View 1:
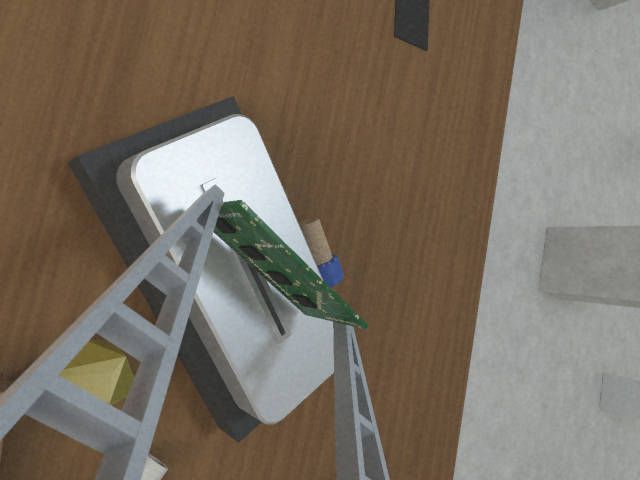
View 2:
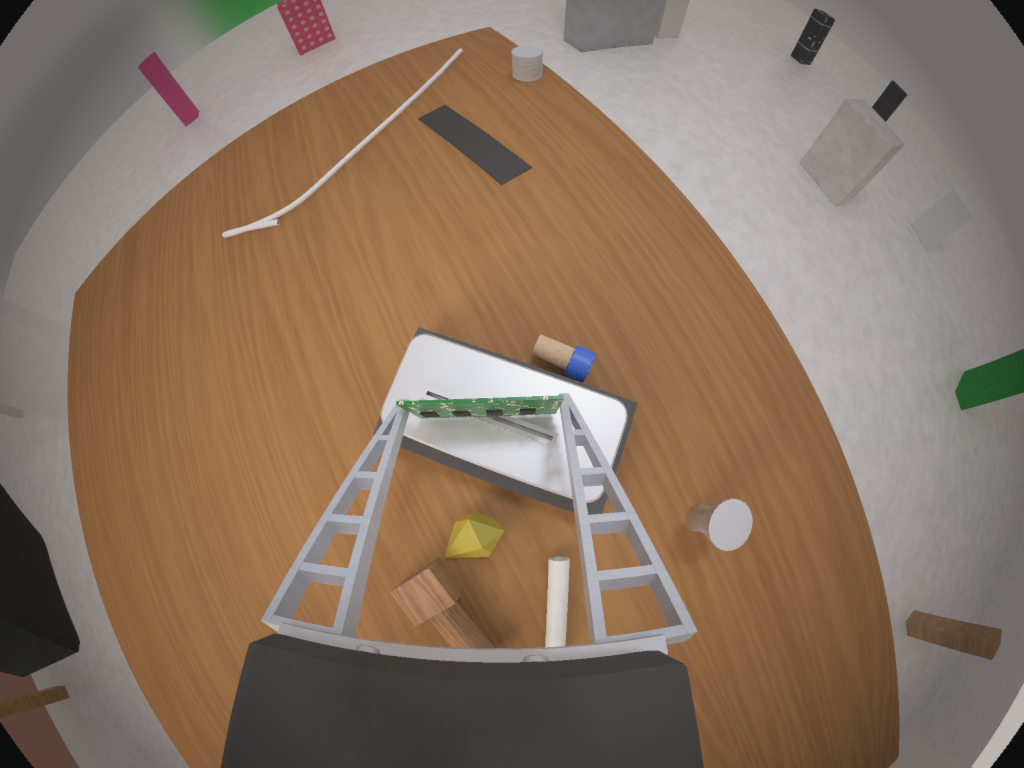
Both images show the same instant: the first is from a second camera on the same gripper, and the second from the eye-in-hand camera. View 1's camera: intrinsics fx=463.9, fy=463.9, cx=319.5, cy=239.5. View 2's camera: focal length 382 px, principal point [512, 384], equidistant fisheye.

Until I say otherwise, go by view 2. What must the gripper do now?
Twist the grasped module 22° clockwise, as seen from its tail end. Then slide it straight in.
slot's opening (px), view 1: [250, 264]
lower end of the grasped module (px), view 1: [252, 265]
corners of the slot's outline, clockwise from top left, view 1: [211, 189], [216, 187], [285, 331], [281, 335]
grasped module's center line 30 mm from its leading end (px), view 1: [299, 270]
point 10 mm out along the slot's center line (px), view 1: [264, 266]
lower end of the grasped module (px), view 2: [487, 414]
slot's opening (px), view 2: [487, 415]
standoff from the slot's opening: 2 mm
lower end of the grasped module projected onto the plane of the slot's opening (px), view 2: [487, 415]
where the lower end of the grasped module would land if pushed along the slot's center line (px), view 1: [250, 264]
